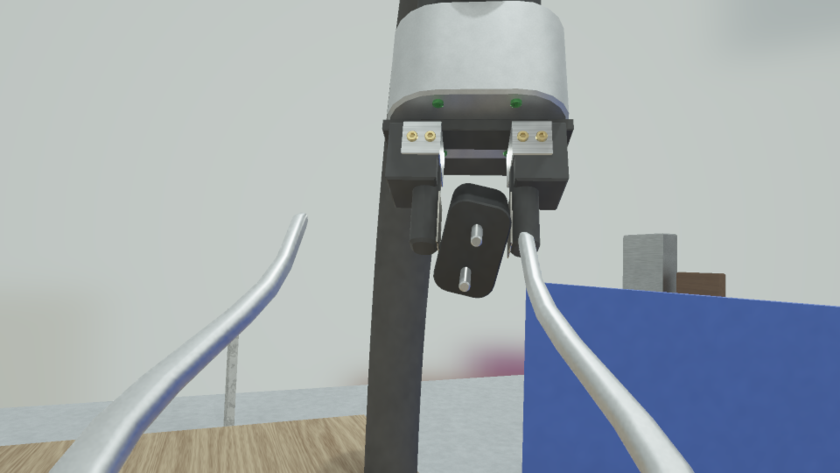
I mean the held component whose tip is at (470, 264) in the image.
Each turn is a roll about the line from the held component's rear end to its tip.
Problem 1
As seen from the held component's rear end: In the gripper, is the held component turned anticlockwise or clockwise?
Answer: Anticlockwise
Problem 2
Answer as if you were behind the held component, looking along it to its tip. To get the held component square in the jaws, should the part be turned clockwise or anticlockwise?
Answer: Clockwise
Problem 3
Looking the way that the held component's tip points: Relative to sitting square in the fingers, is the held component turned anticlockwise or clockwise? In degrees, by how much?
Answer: 13 deg anticlockwise
